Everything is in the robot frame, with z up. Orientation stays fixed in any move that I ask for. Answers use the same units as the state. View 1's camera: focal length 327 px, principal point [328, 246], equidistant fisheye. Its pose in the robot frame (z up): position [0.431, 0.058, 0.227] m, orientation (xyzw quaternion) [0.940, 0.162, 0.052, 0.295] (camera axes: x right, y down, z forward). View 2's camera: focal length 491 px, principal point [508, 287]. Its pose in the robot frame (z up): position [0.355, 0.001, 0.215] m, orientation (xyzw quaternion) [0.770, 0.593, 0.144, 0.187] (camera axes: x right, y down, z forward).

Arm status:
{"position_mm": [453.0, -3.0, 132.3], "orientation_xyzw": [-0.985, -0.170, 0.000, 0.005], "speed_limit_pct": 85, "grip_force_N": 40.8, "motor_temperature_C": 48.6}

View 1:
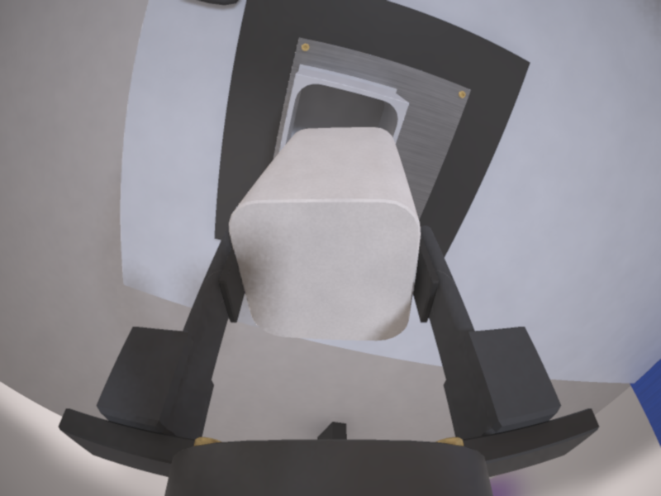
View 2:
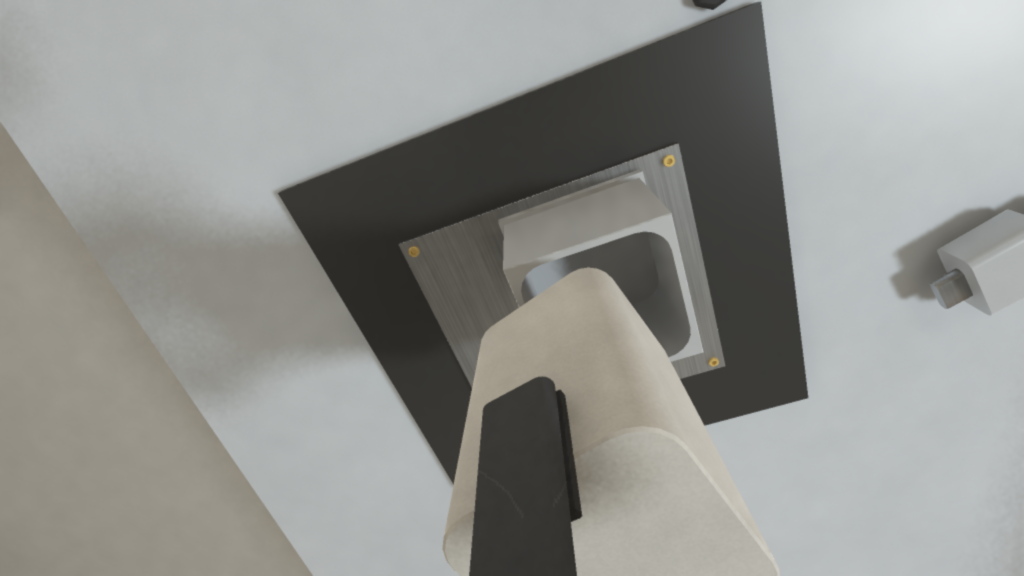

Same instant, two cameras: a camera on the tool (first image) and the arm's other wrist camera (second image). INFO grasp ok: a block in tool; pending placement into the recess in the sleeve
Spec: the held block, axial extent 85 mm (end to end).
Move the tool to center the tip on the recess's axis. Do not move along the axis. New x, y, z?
[445.6, 12.5, 132.3]
